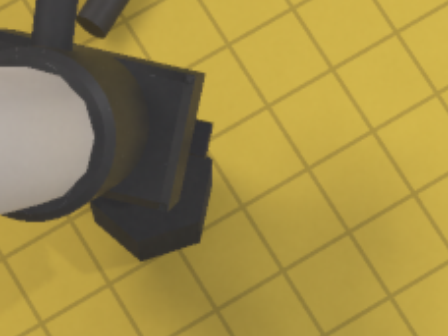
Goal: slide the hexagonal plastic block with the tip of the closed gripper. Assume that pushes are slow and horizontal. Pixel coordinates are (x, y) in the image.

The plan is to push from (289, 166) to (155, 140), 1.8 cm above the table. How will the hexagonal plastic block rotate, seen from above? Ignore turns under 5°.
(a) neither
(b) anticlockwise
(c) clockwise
b

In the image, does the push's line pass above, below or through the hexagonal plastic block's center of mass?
Above it
